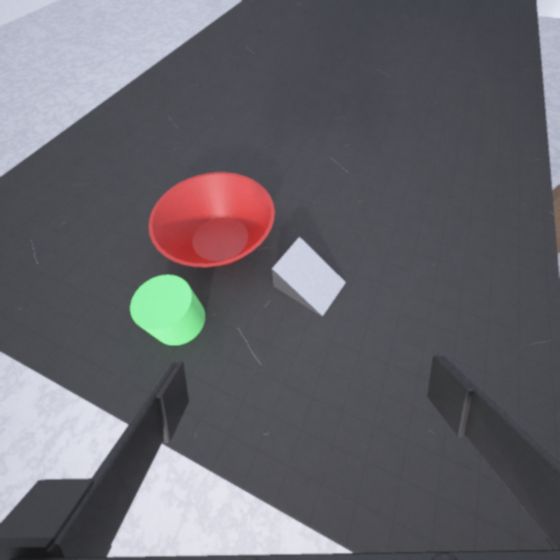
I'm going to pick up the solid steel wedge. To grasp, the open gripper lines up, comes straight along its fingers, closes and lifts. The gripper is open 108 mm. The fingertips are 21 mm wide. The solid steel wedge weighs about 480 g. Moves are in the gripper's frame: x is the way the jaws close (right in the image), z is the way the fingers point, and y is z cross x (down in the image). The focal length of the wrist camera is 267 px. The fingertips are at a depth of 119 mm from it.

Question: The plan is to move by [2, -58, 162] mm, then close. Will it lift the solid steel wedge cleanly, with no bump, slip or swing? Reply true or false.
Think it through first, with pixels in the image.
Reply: Open fingertips: [237, 224] and [349, 221]
Their height above the table: 63 mm
Way in: clear.
Between the pads: nothing. They close 27 mm to the side of it.
Answer: false

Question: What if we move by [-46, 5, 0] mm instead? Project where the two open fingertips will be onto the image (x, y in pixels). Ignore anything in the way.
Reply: [87, 392] and [325, 387]

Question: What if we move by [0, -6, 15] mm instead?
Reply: [195, 352] and [415, 347]
